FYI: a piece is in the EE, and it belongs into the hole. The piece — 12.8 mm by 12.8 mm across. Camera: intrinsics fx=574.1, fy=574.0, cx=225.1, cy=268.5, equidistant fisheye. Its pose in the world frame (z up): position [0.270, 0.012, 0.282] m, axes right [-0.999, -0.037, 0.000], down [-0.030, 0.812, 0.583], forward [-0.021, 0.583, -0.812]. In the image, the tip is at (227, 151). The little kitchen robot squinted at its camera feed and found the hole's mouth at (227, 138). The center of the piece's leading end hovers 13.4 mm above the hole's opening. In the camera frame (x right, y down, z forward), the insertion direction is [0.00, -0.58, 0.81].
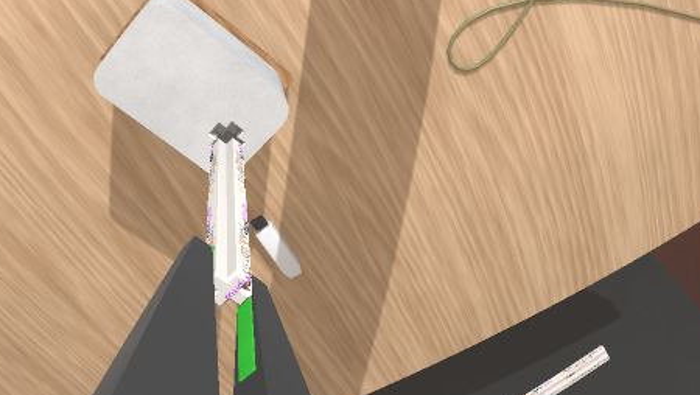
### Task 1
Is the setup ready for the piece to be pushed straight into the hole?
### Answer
Yes. It's lined up and straight, so slide it straight in.
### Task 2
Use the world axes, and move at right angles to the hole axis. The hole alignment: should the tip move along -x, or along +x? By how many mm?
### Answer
0 mm
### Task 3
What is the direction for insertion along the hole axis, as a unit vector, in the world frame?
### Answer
[0.00, 0.00, -1.00]
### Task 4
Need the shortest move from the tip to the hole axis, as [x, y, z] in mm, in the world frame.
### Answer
[0.0, 0.0, 0.0]
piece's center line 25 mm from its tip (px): (227, 179)
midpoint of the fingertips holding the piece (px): (225, 264)
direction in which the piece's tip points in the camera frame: [0.00, -0.58, 0.81]
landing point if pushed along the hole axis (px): (227, 138)
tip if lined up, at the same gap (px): (227, 151)
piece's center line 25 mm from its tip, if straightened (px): (227, 179)
